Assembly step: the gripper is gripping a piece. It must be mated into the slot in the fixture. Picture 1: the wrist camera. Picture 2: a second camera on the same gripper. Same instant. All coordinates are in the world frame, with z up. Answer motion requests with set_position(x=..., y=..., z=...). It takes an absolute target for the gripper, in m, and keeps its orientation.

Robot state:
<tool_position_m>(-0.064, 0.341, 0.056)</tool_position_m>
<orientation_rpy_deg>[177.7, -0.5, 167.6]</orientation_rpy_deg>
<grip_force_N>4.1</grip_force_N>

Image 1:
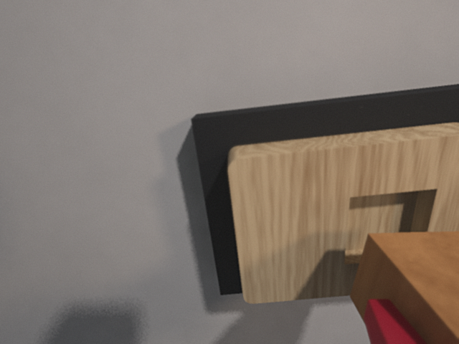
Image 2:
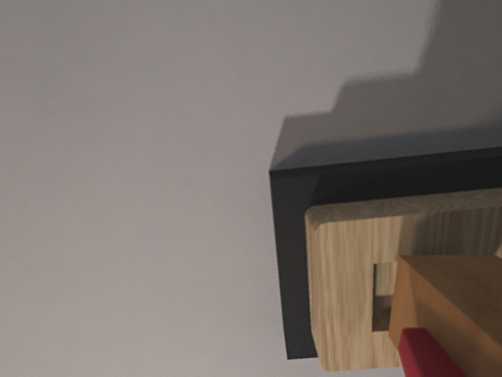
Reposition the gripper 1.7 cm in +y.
set_position(x=-0.064, y=0.358, z=0.056)
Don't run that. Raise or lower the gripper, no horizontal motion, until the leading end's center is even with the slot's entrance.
set_position(x=-0.064, y=0.341, z=0.047)
